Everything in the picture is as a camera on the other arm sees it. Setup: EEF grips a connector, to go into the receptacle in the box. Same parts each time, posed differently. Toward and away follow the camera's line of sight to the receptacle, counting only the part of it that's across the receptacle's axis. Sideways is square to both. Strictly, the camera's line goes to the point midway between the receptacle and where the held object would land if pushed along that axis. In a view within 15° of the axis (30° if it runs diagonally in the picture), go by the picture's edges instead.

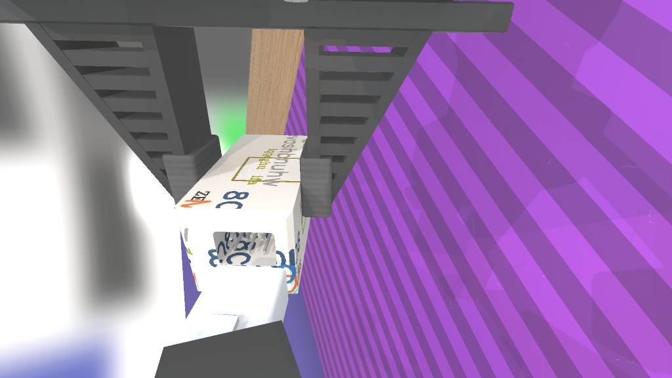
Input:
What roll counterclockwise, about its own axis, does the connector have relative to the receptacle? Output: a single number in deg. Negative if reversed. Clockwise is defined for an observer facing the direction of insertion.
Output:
0
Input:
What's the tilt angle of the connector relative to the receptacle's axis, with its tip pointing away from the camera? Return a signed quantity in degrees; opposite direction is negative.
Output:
-2
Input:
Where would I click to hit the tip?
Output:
(253, 283)
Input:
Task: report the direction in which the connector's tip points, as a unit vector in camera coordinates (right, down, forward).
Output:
[0.06, -0.49, 0.87]
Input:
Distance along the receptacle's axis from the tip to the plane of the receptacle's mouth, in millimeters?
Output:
11.6 mm

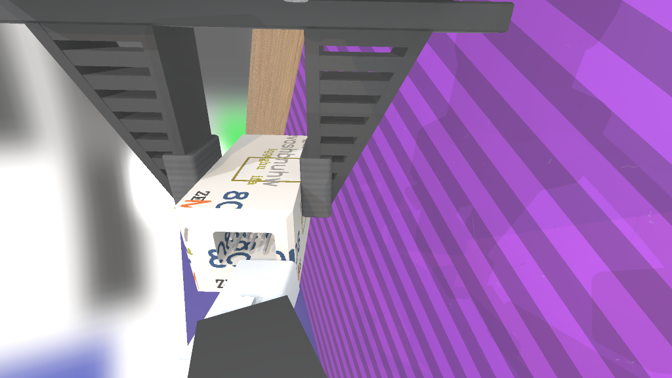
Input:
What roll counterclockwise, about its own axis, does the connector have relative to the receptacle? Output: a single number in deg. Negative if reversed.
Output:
5
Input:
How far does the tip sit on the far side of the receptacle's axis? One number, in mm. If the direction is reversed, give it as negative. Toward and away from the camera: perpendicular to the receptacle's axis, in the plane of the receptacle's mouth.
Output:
5.2
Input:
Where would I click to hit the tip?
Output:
(269, 275)
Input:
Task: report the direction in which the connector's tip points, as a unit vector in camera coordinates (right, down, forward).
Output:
[0.11, -0.46, 0.88]
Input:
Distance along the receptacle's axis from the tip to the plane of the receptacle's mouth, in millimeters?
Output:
1.2 mm

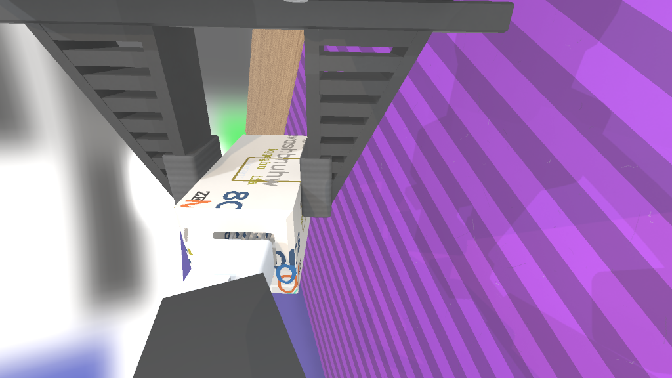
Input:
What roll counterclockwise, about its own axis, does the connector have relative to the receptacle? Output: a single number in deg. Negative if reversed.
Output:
0
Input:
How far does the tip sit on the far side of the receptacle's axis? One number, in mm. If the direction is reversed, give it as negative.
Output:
-0.1
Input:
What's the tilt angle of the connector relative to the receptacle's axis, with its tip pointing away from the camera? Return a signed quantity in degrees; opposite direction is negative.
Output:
0
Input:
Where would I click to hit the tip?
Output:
(243, 255)
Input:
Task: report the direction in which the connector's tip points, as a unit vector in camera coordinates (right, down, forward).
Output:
[0.02, -0.48, 0.88]
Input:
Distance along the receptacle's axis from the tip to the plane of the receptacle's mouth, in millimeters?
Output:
2.5 mm

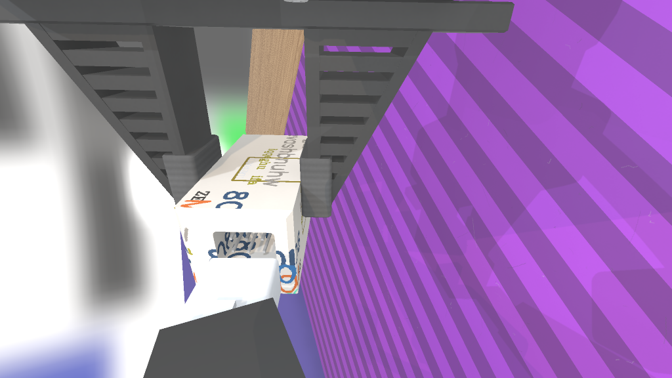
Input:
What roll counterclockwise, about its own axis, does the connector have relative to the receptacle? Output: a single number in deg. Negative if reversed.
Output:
0
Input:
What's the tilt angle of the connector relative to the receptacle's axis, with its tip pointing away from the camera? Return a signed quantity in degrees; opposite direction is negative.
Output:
2
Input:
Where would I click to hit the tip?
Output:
(246, 275)
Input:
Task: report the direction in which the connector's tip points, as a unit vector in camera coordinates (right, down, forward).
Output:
[-0.01, -0.44, 0.90]
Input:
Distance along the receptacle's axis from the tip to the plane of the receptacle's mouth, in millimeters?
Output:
9.3 mm

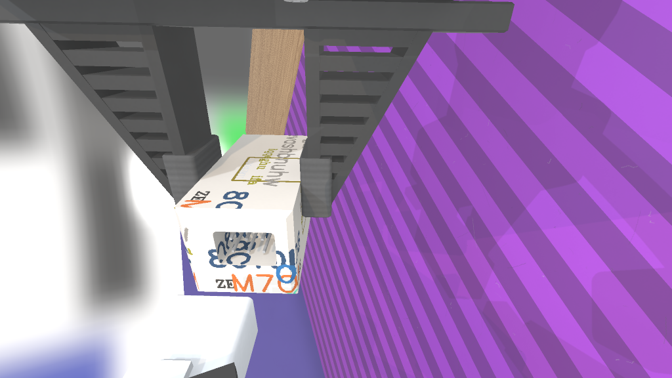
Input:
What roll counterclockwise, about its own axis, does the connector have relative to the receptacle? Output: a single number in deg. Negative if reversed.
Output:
0
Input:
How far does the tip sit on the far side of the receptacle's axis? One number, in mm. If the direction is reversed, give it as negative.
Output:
0.0
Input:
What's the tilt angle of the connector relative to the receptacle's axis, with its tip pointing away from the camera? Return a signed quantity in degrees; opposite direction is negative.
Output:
0
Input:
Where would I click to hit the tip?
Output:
(217, 313)
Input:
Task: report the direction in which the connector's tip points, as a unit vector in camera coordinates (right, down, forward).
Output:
[0.02, -0.47, 0.88]
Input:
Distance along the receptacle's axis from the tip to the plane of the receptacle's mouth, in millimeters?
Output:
20.0 mm

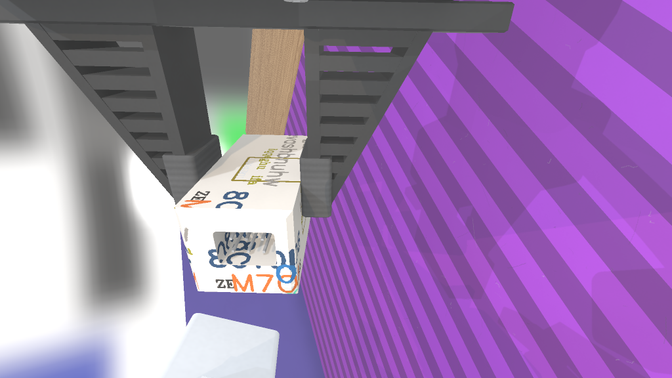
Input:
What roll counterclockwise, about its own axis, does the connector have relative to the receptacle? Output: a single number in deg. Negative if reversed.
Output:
-19
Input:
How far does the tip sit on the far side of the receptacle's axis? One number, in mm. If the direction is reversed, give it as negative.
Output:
-2.3
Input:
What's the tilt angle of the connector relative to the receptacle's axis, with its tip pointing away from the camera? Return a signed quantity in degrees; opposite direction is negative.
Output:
18
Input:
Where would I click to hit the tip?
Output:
(230, 346)
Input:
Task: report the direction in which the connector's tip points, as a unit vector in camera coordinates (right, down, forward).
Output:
[-0.11, -0.21, 0.97]
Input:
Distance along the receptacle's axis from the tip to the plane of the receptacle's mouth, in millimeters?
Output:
27.2 mm

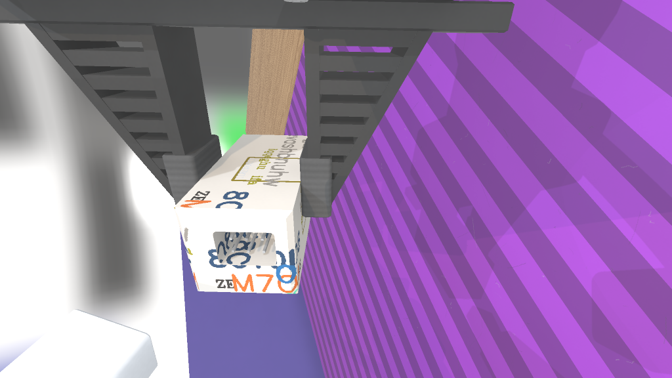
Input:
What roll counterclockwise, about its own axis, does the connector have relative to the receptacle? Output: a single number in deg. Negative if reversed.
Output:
-9
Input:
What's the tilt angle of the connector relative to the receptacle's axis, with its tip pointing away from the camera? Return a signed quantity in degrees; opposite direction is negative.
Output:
-7
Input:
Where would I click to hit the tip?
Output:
(118, 337)
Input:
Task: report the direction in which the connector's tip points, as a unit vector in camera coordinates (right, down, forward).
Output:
[0.22, -0.48, 0.85]
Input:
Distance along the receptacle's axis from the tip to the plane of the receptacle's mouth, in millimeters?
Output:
25.6 mm

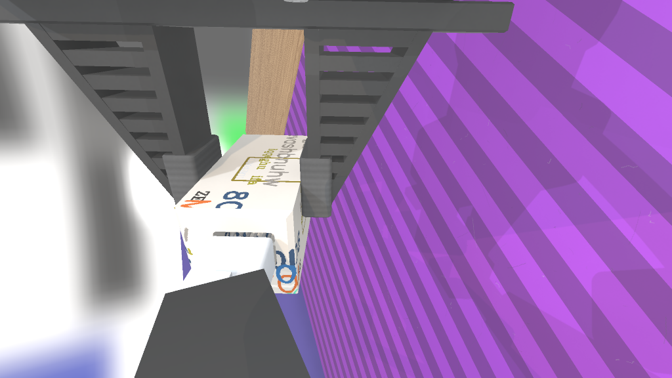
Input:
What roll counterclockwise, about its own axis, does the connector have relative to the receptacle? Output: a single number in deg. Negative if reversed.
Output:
0
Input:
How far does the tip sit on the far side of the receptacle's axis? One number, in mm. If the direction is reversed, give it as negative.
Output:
0.0
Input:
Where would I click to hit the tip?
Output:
(244, 252)
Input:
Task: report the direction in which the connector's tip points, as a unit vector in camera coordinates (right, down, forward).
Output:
[0.02, -0.47, 0.88]
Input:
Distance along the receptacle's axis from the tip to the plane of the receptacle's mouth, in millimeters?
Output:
1.4 mm
